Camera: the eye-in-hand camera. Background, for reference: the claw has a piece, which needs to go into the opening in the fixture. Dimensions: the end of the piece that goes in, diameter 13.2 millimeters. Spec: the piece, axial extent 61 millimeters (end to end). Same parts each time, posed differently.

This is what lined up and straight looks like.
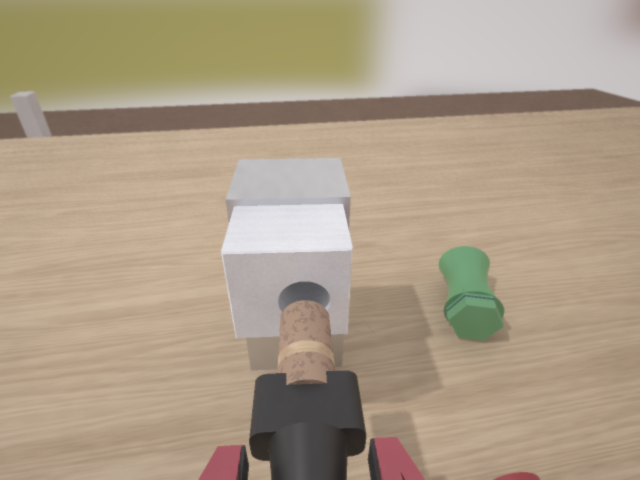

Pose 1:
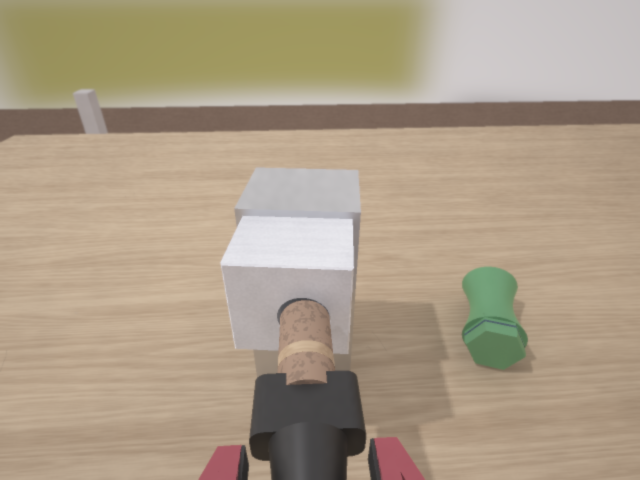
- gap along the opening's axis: 1.9 mm
